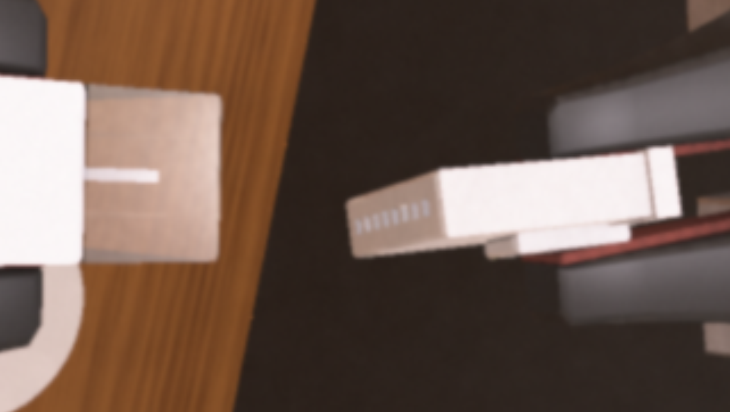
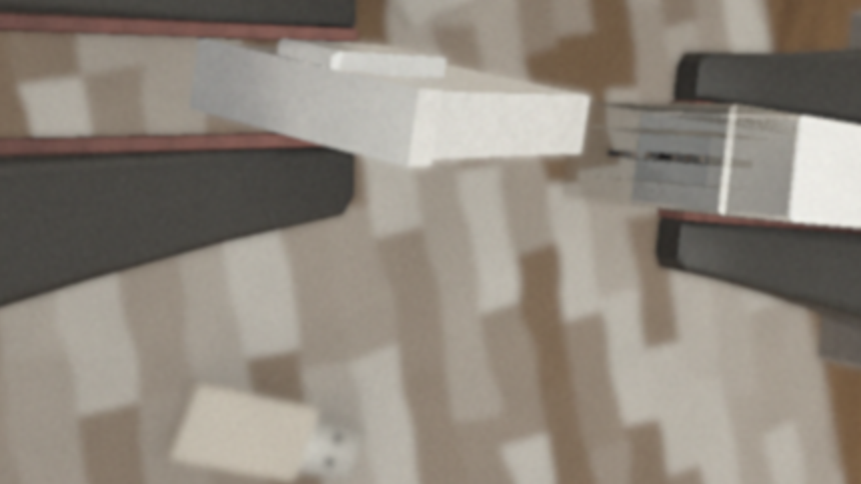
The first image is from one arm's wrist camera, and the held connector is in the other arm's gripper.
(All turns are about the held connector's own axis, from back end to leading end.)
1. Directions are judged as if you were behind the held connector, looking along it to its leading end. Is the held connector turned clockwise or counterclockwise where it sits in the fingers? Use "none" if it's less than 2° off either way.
Clockwise
